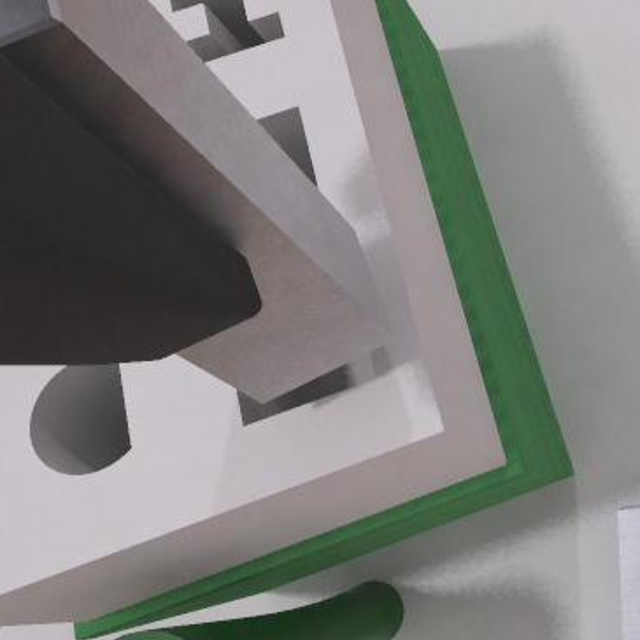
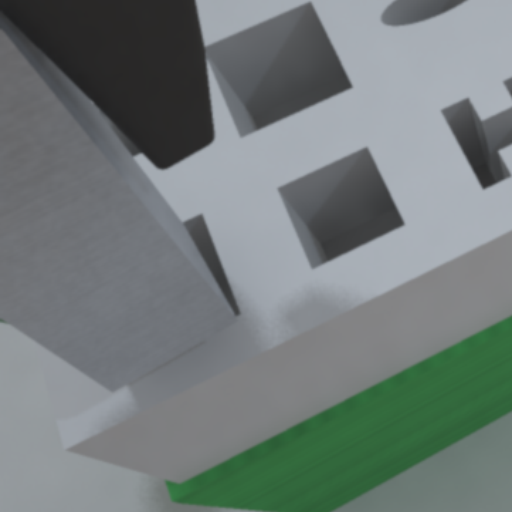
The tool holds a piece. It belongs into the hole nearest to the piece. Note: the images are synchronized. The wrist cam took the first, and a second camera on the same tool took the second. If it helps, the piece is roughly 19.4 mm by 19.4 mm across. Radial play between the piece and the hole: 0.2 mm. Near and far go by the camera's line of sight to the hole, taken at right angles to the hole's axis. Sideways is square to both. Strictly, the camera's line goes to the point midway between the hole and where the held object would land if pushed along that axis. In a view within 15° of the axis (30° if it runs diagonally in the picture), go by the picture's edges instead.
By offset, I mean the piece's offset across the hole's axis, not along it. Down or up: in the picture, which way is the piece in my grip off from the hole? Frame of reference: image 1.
up
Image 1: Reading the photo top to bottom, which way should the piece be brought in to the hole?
Toward the bottom
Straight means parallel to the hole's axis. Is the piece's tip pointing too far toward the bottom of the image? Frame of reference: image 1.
Yes
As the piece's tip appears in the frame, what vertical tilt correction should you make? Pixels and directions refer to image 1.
Tip tilted up
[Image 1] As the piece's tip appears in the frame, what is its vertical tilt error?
Tip tilted down
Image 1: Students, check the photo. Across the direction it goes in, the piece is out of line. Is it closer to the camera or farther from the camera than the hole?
Closer
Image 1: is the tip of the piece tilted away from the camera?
no
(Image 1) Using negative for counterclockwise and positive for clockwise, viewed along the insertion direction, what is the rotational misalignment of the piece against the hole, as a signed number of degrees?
-7°
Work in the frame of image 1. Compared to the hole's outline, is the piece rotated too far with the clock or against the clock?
against
